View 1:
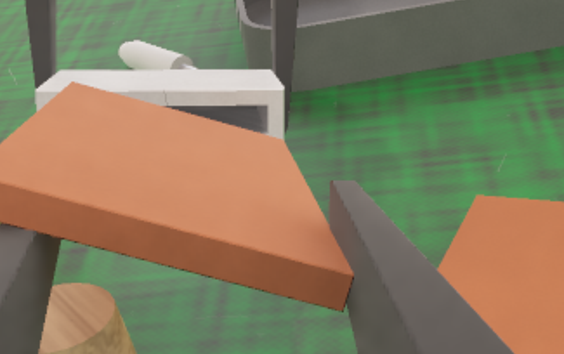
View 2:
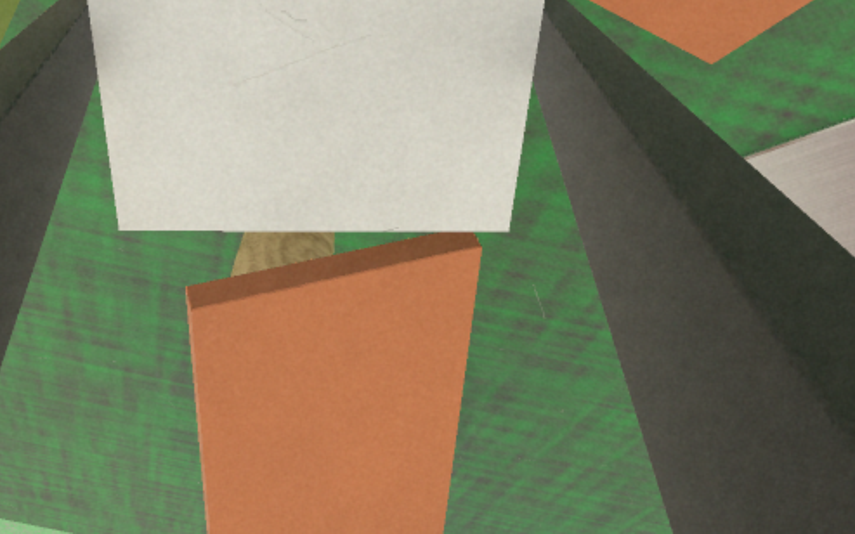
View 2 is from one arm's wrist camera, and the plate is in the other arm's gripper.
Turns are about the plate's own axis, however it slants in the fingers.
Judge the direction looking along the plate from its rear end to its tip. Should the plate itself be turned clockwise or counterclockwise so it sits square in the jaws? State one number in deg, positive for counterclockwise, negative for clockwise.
16

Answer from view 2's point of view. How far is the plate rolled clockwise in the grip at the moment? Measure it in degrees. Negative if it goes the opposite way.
-16

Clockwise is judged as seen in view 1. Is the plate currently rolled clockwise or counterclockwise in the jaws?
clockwise
